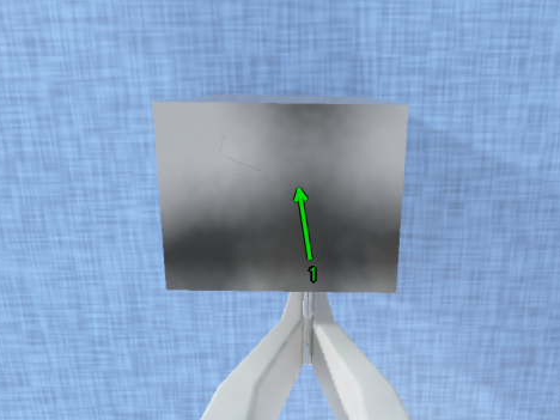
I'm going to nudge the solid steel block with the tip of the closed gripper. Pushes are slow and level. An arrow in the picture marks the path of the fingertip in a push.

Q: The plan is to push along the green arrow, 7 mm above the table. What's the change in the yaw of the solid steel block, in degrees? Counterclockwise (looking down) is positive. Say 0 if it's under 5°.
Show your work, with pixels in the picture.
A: The push goes from (309, 258) to (299, 190).
In the picture, it goes mostly up.
The center of mass is at (288, 173). Projected to the push's height, it's at (291, 159).
The push's line passes through the center of mass.
Pushing up, through the center of mass, slides it with almost no turn.
Answer: 0
